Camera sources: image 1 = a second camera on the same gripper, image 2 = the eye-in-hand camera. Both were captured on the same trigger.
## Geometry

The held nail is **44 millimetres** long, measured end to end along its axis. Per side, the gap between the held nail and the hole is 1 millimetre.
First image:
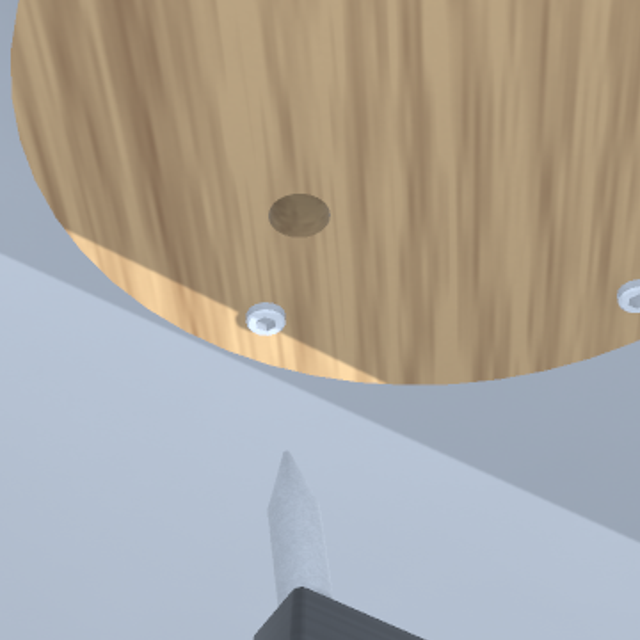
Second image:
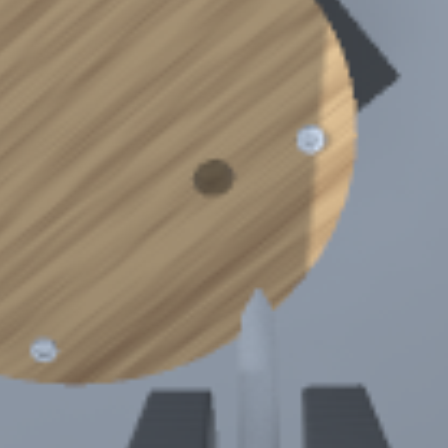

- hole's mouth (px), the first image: (299, 215)
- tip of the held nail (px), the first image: (286, 453)
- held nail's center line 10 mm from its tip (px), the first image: (296, 533)
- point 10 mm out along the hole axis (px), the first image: (300, 284)
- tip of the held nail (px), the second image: (258, 289)
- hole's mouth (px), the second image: (213, 178)
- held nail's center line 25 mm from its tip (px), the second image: (259, 414)
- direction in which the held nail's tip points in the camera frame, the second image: [-0.02, -0.42, 0.91]
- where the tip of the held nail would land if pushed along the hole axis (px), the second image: (223, 181)
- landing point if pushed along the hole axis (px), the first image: (285, 221)
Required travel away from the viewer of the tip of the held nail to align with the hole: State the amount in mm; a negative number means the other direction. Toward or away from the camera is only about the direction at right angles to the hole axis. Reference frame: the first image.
-0.8
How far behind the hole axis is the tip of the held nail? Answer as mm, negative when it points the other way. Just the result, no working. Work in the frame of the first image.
+0.8
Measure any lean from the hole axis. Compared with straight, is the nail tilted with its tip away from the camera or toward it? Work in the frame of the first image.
It's tilted with its tip away from the camera.
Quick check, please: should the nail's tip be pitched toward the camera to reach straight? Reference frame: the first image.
Yes
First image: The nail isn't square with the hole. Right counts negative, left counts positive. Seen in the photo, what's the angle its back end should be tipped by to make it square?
5°
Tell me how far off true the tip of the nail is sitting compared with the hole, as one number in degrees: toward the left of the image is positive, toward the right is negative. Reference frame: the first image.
5°
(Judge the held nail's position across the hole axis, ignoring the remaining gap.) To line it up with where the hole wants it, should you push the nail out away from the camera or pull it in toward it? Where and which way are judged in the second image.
Pull in
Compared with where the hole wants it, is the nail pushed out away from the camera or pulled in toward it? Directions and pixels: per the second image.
Pushed out
